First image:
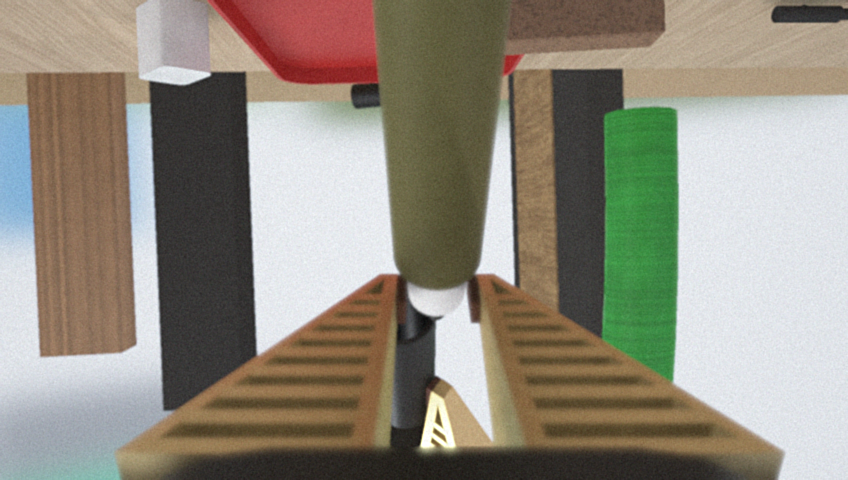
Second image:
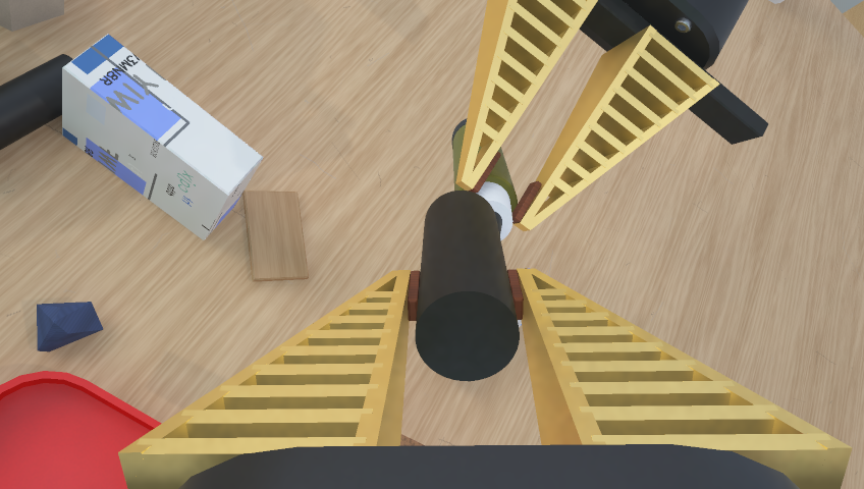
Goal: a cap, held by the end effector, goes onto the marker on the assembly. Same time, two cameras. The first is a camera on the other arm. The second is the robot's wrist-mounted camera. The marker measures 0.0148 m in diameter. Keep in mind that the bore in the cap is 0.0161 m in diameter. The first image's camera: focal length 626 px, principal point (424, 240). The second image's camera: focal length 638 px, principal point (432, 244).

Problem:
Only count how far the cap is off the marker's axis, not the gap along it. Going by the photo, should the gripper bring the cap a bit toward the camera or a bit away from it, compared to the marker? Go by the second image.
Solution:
A bit away from the camera, 5.4 mm.
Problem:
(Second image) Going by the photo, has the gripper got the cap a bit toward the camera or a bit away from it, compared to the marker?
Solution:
A bit toward the camera, 5.4 mm.
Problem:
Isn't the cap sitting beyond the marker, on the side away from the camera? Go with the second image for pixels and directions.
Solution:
No
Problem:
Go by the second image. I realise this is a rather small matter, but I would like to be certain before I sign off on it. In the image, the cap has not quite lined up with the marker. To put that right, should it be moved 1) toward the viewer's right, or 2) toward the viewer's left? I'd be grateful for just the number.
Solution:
1
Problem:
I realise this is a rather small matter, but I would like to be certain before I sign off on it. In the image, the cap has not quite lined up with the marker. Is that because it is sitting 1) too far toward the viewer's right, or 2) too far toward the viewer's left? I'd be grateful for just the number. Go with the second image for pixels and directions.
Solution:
2
